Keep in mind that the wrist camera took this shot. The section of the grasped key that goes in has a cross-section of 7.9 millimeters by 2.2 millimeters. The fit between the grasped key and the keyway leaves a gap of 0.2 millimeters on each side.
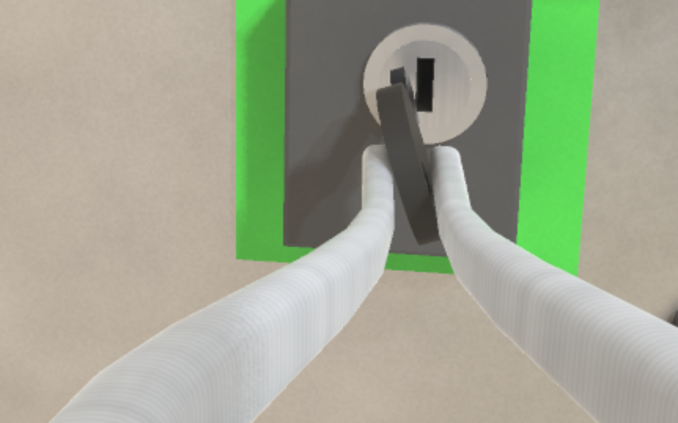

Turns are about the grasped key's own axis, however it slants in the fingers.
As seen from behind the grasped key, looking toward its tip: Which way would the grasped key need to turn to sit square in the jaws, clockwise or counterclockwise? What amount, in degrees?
18 degrees clockwise
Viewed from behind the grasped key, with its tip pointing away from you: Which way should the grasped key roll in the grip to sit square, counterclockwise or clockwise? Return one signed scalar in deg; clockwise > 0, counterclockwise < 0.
18
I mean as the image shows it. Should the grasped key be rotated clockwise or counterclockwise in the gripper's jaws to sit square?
Clockwise
